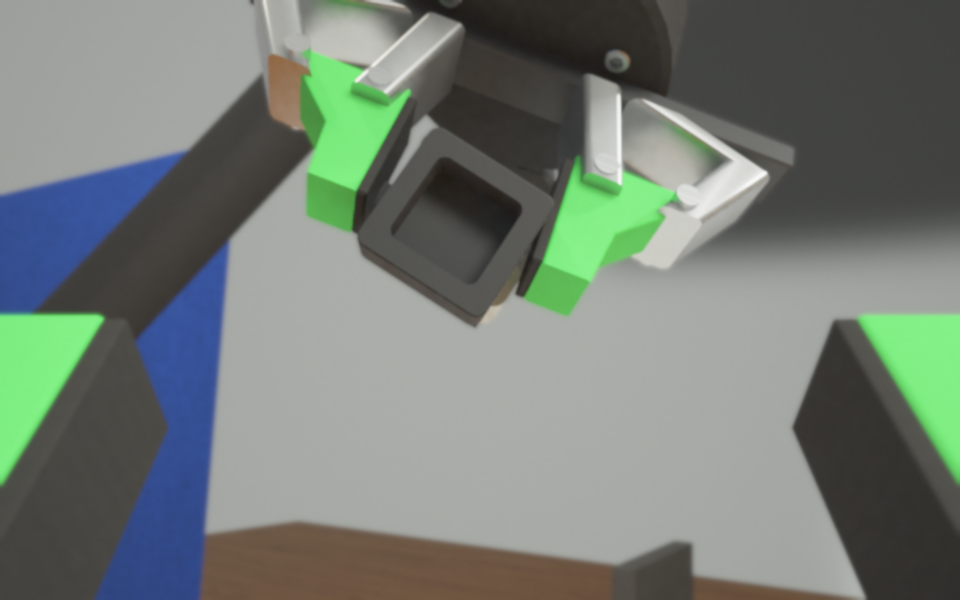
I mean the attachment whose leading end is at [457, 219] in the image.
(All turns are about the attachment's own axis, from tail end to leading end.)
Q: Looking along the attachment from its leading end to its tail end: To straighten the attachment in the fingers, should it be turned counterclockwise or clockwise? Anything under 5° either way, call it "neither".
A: Counterclockwise
